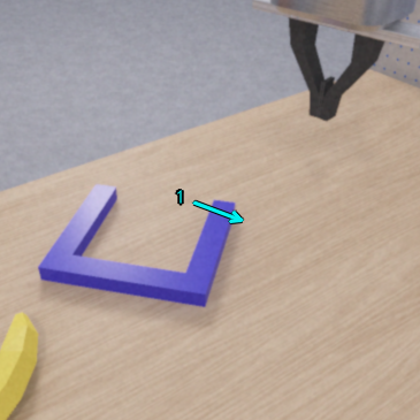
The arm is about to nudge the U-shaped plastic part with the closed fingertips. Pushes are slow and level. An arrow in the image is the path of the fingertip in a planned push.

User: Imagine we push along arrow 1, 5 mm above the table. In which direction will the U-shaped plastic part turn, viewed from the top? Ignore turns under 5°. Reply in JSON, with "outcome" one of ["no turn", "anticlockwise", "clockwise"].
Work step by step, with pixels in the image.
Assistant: The push goes from [194, 202] to [241, 220].
In the image, it goes mostly right.
The center of mass is at [139, 249].
The push's line passes above the center of mass.
Pushing right, above the center of mass, turns it clockwise.
Answer: {"outcome": "clockwise"}
